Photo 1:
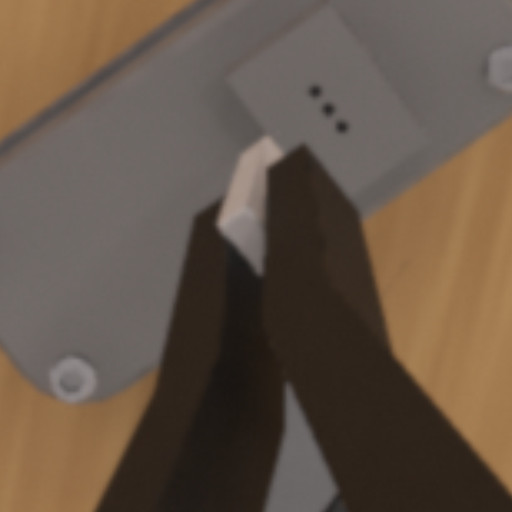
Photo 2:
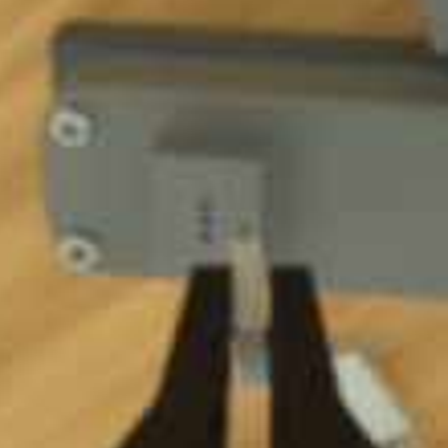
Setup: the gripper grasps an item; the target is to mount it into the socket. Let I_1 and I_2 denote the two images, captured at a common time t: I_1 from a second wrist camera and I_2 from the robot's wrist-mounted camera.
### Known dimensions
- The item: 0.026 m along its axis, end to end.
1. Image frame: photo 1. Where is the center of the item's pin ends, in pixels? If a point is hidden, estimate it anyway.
[287, 149]
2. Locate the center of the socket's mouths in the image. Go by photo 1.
[328, 109]
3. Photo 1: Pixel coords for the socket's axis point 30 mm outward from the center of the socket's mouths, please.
[340, 180]
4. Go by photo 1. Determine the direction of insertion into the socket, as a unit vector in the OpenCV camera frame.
[-0.02, -0.11, 0.99]
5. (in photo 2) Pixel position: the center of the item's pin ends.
[245, 241]
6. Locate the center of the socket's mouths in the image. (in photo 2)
[205, 222]
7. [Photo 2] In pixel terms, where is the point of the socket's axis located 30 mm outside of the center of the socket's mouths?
[162, 364]
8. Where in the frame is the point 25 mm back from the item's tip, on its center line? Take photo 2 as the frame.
[252, 356]
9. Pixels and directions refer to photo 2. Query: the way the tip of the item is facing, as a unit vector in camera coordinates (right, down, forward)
[-0.05, -0.39, 0.92]
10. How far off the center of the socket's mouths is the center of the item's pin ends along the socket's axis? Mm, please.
4.2 mm
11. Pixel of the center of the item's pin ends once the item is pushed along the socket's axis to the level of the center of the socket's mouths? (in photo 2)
[249, 224]
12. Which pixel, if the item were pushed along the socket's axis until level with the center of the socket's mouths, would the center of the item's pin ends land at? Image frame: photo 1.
[287, 140]
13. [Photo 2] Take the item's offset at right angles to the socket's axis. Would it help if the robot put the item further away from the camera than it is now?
Yes
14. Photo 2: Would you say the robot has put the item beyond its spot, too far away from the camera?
No
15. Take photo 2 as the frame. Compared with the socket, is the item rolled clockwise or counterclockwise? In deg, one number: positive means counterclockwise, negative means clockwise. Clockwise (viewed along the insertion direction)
3
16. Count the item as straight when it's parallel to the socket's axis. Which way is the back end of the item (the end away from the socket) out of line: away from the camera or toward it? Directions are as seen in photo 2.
Toward it
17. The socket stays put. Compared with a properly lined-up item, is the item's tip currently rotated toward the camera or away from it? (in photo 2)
The tip is rotated 4° away from the camera.
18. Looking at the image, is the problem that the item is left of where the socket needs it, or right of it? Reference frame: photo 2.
It's right of it.
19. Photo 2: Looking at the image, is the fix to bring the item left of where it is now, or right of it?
The fix is to bring it left.
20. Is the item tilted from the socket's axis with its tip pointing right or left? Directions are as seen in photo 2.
Left
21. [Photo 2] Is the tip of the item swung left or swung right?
It's swung left.
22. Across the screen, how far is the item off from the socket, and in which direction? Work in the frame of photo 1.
4.6 mm to the left
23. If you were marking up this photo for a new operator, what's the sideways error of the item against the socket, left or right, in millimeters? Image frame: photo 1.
Left, 4.6 mm
